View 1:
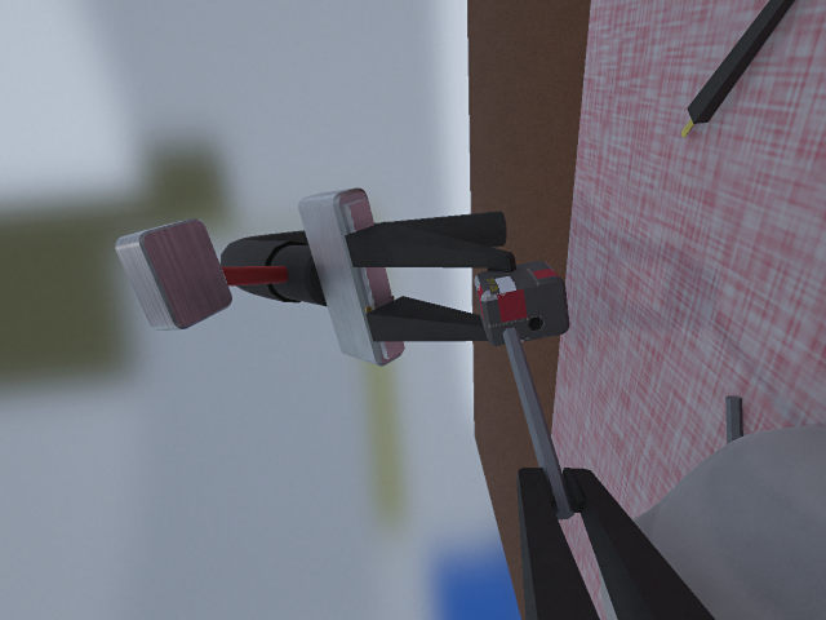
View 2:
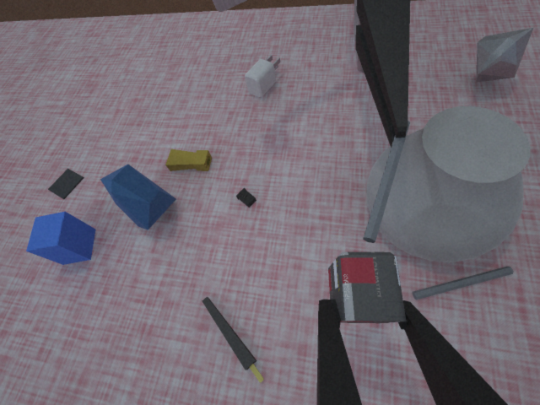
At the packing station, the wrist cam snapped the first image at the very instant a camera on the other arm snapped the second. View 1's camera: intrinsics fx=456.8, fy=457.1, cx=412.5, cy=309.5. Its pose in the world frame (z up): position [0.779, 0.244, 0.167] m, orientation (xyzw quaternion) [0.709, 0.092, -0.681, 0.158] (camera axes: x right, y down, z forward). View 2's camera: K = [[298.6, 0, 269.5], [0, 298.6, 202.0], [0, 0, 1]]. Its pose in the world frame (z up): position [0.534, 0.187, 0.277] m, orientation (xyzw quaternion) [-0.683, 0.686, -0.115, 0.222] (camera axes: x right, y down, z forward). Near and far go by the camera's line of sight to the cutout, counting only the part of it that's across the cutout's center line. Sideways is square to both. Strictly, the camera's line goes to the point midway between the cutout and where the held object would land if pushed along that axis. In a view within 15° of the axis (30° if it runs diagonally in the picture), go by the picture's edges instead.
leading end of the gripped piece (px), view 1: (510, 332)
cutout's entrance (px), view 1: (536, 324)
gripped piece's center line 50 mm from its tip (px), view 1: (538, 427)
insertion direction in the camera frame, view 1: [0.02, -0.35, 0.94]
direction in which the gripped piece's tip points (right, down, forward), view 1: [-0.05, -0.66, 0.75]
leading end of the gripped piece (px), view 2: (369, 240)
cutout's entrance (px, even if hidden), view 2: (367, 261)
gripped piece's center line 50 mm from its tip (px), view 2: (391, 164)
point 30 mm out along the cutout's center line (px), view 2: (361, 211)
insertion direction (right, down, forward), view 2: [-0.01, 0.92, -0.40]
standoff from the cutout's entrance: 8.3 mm
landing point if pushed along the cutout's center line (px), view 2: (370, 255)
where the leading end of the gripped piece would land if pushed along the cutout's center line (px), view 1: (507, 325)

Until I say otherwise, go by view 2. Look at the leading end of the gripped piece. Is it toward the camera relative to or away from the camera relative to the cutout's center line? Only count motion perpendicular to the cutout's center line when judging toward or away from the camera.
toward

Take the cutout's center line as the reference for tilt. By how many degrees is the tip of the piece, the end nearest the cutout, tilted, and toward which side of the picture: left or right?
21° to the left

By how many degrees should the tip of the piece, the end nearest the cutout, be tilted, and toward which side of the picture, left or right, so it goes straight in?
21° to the right

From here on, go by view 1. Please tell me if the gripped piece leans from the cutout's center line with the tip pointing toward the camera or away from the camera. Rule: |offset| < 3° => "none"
toward
